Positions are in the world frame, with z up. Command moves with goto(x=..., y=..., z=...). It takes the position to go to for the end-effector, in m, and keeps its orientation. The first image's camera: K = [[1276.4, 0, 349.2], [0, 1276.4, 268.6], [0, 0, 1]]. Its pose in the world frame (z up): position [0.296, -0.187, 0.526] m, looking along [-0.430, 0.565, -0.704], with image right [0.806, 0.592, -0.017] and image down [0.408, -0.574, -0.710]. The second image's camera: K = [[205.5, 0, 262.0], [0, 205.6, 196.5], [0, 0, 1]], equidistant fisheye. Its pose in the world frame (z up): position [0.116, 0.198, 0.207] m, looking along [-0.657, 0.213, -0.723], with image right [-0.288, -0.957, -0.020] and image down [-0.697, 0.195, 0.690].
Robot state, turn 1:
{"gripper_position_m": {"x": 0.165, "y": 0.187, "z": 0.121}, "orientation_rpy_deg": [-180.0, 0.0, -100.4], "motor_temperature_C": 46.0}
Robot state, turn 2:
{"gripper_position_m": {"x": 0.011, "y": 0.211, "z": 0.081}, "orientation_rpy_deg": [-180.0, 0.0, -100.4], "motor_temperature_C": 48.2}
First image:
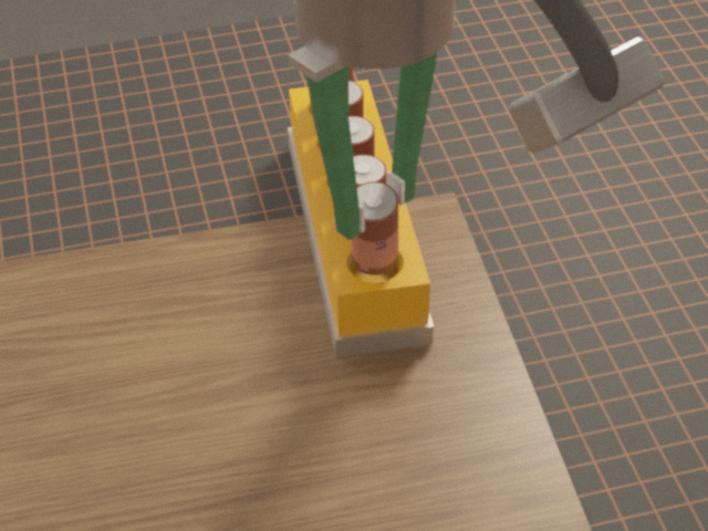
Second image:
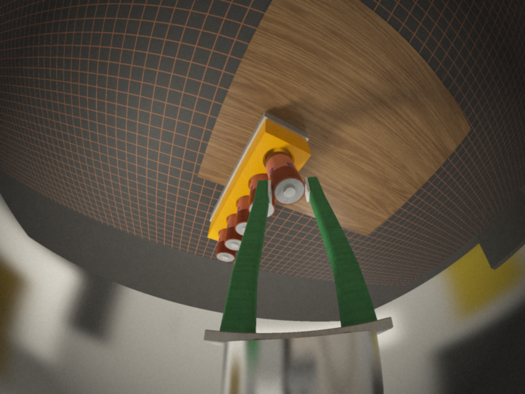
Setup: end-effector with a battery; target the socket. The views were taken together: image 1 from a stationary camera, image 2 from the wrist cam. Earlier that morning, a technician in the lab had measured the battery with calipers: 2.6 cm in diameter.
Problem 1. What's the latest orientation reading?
[-180.0, 0.0, -100.4]
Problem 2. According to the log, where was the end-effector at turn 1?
{"x": 0.165, "y": 0.187, "z": 0.121}
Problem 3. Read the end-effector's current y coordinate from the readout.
0.211
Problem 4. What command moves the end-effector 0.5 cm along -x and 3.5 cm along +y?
goto(x=0.006, y=0.246, z=0.081)
